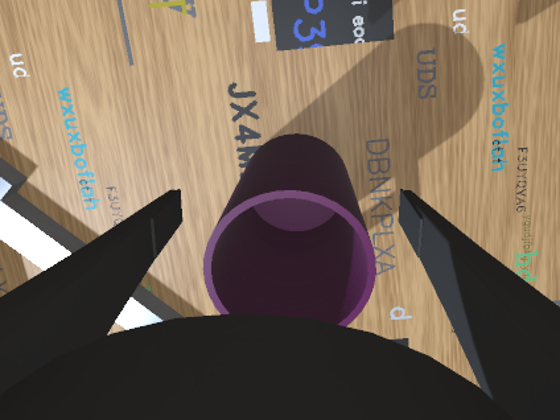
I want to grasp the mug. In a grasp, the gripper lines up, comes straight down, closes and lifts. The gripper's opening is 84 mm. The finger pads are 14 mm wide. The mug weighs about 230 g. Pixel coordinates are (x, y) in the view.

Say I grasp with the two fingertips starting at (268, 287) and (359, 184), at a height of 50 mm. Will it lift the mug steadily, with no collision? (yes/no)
yes
